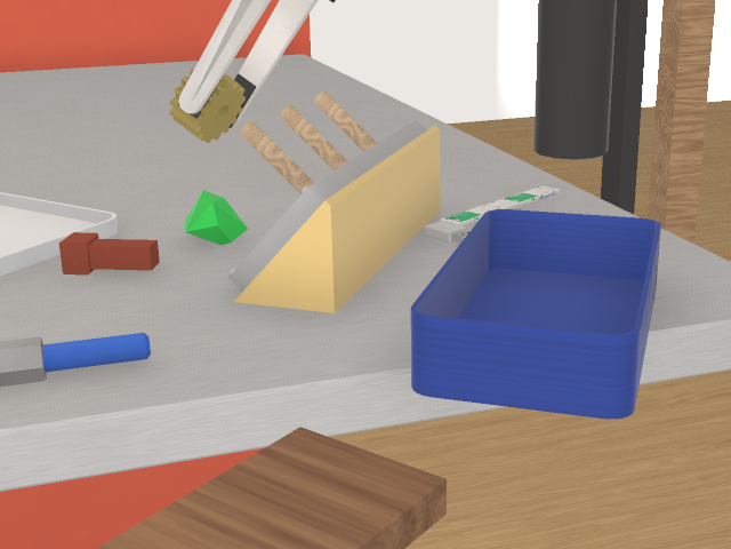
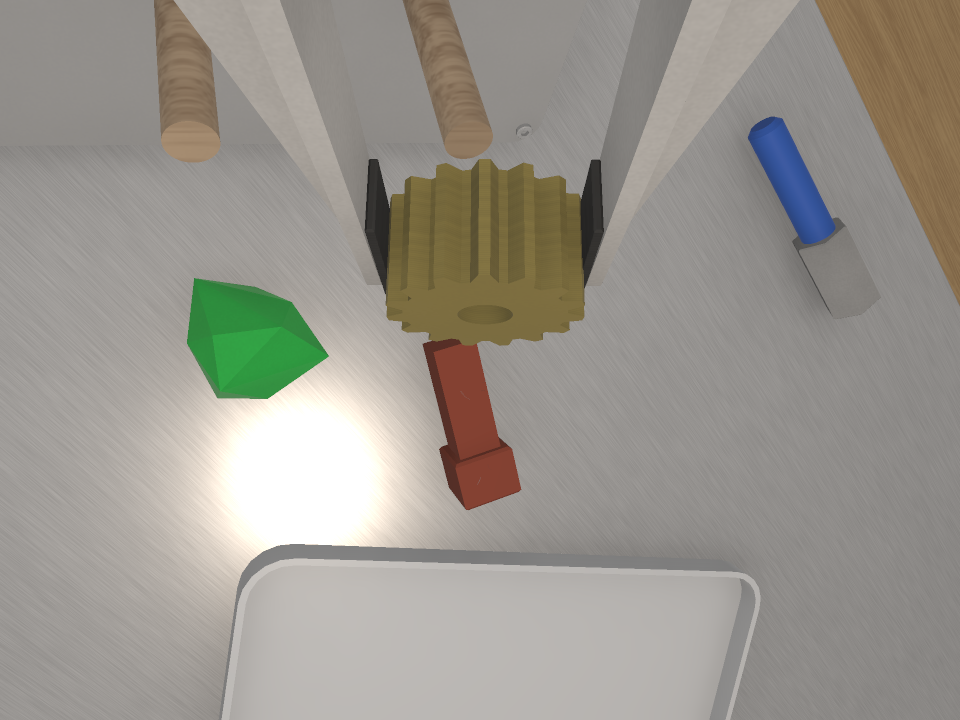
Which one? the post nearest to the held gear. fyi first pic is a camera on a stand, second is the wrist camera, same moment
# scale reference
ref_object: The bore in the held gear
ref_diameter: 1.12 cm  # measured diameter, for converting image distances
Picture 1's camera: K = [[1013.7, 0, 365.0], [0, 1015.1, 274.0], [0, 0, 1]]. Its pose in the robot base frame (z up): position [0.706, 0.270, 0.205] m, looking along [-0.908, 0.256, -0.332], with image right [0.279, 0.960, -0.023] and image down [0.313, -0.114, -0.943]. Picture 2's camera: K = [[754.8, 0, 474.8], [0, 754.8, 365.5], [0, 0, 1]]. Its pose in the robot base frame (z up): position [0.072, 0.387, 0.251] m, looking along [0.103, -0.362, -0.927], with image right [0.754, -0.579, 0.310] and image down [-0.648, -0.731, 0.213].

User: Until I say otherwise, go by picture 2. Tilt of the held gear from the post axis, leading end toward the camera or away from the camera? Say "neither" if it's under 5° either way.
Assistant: Toward
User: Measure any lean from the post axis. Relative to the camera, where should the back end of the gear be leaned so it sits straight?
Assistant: Toward the camera
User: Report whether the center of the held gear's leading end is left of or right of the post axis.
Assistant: Left
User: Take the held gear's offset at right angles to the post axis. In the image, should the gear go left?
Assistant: No
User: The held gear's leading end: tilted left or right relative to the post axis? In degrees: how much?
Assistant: Right, 15°
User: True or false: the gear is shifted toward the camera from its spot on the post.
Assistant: False
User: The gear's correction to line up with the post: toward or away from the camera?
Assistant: Toward
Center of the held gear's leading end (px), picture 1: x=222, y=113
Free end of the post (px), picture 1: x=246, y=127
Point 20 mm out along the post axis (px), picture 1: x=222, y=103
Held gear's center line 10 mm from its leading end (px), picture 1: x=209, y=104
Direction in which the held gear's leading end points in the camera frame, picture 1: [0.76, 0.58, -0.29]
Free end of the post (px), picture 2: x=468, y=140
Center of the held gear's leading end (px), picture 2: x=485, y=211
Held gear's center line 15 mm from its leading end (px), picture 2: x=485, y=277
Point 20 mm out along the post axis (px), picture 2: x=490, y=212
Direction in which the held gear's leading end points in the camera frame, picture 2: [0.01, -0.96, 0.29]
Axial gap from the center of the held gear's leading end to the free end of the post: 16 mm
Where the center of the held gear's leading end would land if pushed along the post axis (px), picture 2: x=468, y=155
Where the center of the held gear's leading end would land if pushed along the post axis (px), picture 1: x=241, y=132
